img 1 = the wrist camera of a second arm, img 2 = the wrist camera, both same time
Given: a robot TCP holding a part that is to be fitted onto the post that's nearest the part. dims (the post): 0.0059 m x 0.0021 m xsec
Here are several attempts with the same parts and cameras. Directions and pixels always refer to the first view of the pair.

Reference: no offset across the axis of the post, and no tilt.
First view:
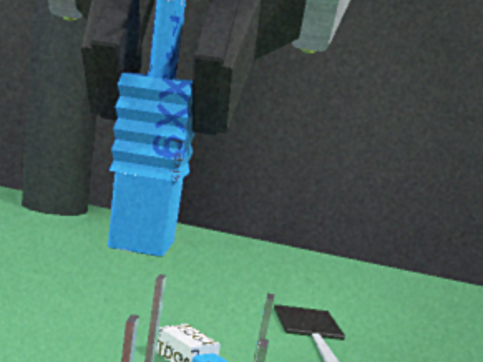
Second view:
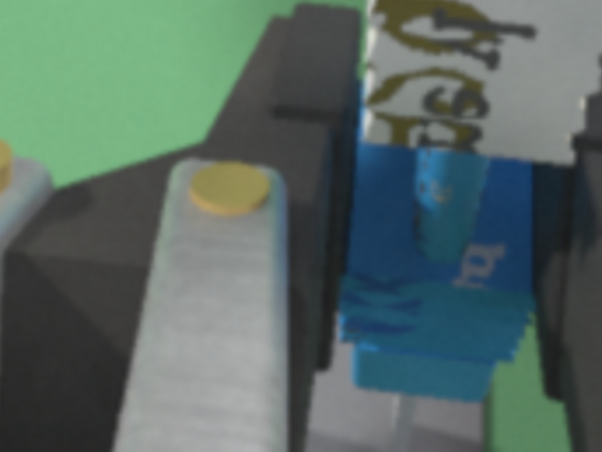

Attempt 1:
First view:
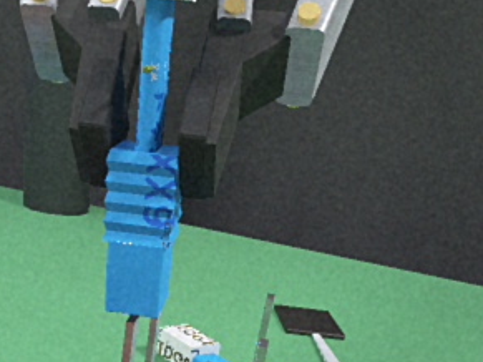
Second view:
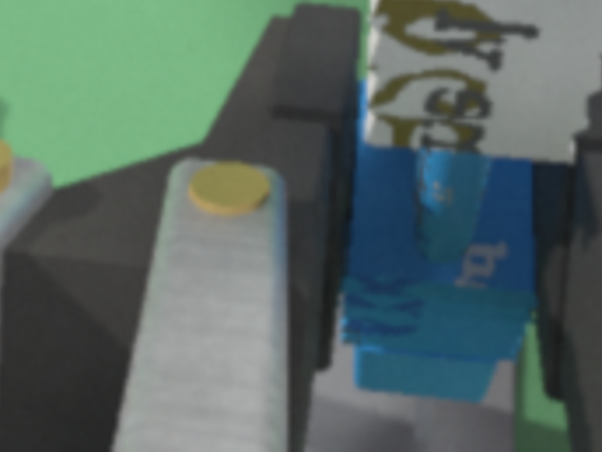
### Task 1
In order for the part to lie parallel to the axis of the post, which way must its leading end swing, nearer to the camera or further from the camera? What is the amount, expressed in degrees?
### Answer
nearer, 2°
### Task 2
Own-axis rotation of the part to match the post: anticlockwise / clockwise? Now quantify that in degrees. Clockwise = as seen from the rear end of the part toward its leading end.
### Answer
clockwise, 1°
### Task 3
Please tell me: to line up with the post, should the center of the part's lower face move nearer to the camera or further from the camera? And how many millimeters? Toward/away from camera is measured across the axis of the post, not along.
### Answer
further, 1.1 mm
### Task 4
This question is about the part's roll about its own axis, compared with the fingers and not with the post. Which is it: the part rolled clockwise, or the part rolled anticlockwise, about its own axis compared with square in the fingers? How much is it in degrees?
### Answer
anticlockwise, 1°
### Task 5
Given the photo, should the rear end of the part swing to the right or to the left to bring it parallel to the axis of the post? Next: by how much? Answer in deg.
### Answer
right, 3°
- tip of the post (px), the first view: [132, 318]
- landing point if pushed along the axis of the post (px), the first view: [134, 320]
